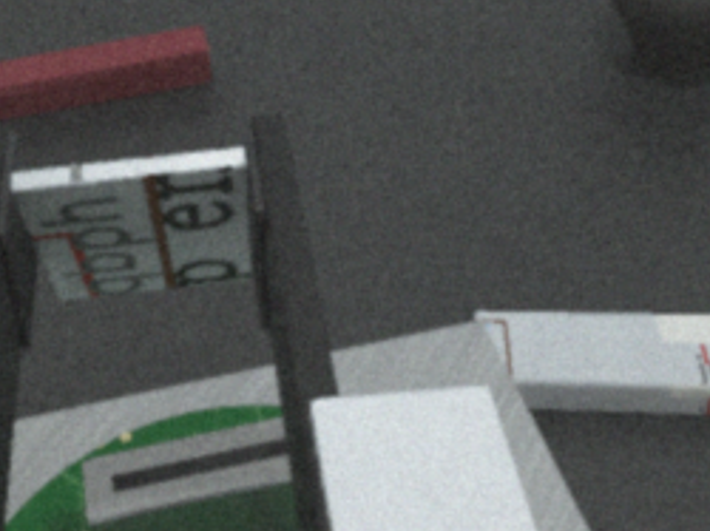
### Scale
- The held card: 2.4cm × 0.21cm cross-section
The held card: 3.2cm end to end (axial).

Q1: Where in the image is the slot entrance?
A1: x=202, y=464

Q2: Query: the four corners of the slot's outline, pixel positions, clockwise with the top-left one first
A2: x=110, y=475, x=290, y=436, x=295, y=453, x=112, y=493

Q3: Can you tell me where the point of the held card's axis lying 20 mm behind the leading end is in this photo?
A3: x=139, y=217

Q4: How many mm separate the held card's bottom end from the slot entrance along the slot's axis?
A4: 25.4 mm

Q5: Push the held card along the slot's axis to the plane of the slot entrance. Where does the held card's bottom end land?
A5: x=182, y=410

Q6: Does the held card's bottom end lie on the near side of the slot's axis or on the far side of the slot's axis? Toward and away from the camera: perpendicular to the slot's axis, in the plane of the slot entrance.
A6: Far side

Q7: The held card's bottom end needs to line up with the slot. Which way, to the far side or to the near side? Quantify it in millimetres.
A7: 9.4 mm to the near side

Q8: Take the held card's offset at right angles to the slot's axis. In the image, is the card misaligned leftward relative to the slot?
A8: Yes

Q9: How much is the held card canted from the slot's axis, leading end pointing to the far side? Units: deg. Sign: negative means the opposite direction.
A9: 23.5

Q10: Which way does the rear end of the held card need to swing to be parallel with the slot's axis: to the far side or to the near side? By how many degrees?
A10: 23.5° to the far side

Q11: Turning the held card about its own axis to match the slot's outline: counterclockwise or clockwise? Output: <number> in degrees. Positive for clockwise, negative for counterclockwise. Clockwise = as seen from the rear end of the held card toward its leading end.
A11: -6.1

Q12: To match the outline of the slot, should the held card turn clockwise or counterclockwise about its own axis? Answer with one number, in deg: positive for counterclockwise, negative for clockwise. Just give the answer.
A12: 6.1
